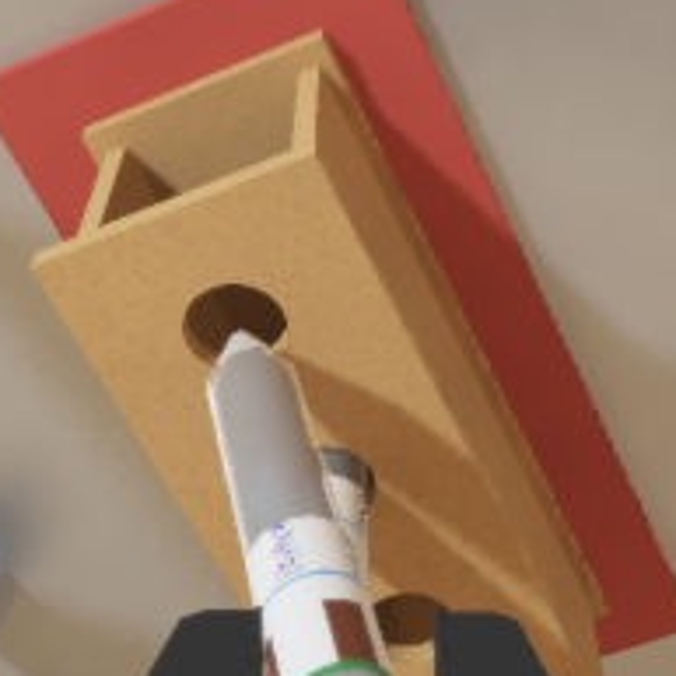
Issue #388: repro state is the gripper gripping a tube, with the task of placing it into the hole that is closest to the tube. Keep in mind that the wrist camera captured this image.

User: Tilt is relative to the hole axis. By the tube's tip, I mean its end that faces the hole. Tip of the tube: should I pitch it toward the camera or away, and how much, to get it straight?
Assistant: Toward, 2°

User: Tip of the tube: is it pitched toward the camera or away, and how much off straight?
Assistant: Away, 2°

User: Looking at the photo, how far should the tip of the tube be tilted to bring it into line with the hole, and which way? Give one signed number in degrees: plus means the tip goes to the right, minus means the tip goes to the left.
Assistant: 13°

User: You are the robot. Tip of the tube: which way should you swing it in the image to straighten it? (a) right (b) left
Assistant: a

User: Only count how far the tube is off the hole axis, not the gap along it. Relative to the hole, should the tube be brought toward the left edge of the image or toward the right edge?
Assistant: It should be brought toward the left edge.

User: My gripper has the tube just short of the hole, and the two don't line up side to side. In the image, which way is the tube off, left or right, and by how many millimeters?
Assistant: Right, 0.8 mm

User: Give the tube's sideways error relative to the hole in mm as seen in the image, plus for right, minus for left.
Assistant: +0.8 mm
